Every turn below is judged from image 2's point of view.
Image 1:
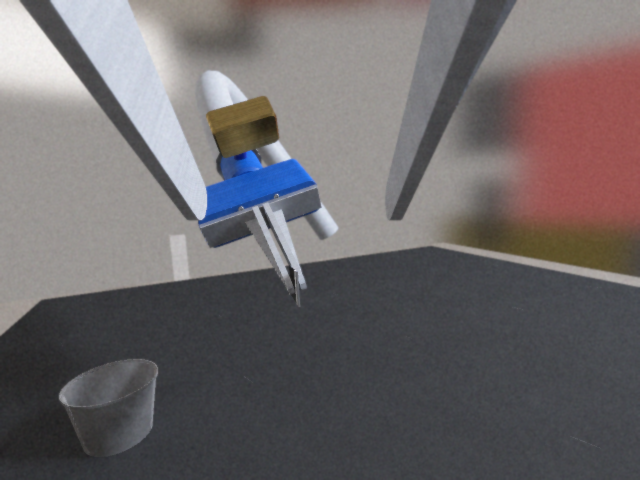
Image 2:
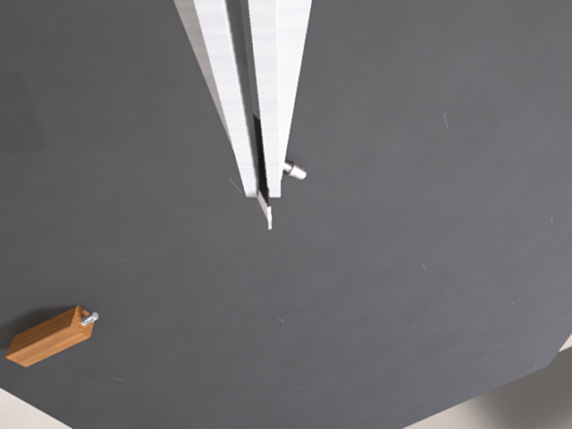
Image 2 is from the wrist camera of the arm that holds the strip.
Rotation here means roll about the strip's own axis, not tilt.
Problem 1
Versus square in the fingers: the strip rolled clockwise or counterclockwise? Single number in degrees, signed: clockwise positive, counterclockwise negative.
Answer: -16

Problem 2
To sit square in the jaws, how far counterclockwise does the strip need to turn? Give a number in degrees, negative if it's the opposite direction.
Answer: -16
